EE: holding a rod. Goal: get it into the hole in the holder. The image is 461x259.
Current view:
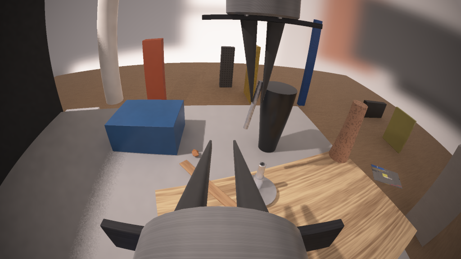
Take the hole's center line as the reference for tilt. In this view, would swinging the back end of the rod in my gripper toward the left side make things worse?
No
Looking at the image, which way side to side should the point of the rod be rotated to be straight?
Right
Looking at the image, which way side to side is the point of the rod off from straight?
Left
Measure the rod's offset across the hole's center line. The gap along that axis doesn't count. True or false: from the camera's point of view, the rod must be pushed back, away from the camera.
False
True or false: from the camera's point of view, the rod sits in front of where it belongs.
False
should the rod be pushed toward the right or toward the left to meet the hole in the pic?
toward the right
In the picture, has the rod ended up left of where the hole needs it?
Yes
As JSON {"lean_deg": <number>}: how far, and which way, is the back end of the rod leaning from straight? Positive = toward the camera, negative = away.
{"lean_deg": -4}
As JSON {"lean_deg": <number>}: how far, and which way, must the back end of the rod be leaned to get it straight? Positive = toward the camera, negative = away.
{"lean_deg": 4}
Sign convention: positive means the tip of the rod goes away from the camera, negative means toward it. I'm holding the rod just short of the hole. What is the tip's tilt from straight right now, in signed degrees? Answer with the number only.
-4
